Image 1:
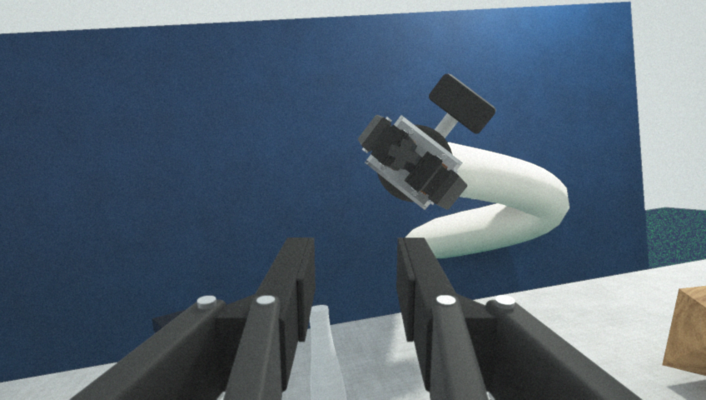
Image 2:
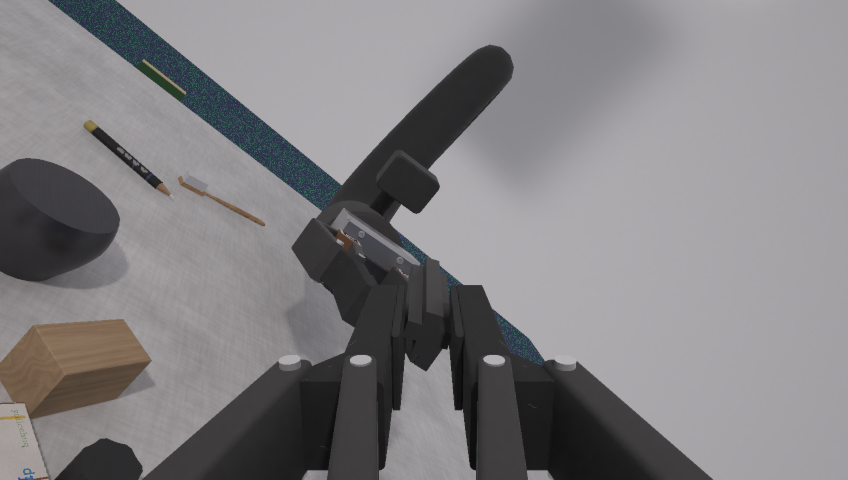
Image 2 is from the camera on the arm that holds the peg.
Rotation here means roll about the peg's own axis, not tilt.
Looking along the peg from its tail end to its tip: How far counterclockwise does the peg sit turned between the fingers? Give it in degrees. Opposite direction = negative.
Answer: -18

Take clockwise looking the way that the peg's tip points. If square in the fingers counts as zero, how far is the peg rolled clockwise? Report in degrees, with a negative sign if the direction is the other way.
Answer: 18

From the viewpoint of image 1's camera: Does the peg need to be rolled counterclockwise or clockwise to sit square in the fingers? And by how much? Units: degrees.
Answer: clockwise, 18°

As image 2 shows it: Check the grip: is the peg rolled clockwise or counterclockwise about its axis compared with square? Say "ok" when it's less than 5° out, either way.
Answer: clockwise
